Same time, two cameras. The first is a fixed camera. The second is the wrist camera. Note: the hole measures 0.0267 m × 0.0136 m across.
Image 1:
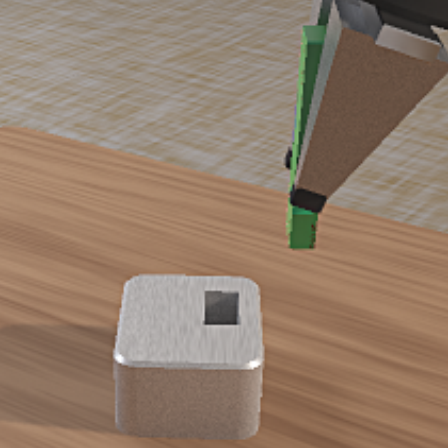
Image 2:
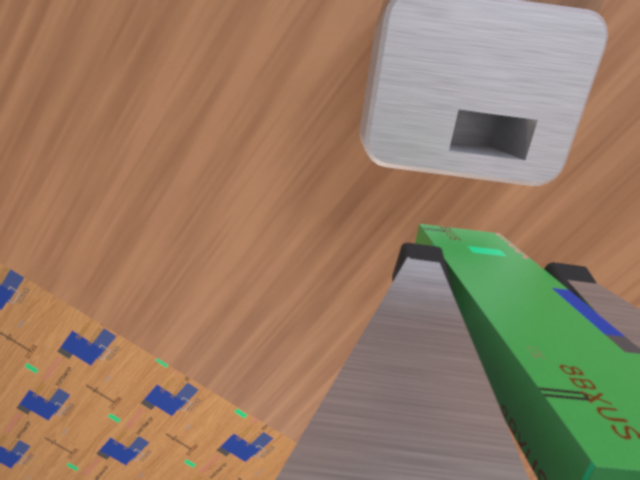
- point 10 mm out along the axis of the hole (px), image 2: (504, 139)
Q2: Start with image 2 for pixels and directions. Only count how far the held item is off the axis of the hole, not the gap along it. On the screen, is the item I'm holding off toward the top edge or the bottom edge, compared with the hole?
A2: bottom
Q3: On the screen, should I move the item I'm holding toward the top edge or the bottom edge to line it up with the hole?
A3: top
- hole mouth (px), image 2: (492, 135)
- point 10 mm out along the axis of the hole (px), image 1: (222, 285)
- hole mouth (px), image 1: (221, 307)
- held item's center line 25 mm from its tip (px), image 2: (494, 288)
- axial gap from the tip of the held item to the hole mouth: 39.9 mm
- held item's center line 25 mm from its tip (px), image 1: (306, 169)
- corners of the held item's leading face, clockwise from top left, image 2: (419, 223), (499, 233), (490, 263), (412, 254)
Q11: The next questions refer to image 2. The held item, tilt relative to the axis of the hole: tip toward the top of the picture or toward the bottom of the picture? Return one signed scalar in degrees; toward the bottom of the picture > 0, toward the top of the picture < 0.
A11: -1
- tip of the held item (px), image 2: (455, 243)
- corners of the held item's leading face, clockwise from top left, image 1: (286, 224), (310, 225), (314, 249), (289, 248)
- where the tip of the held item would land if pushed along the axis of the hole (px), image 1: (291, 332)
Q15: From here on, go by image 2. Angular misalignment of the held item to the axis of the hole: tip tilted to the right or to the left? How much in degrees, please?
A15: left, 3°
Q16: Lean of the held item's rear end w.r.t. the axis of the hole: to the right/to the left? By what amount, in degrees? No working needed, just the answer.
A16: right, 3°
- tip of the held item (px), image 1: (299, 236)
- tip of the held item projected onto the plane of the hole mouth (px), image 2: (424, 203)
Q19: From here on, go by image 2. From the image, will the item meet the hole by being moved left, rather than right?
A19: No
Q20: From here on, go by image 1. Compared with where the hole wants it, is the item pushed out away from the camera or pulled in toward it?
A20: Pulled in
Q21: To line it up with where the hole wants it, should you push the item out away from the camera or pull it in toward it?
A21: Push out
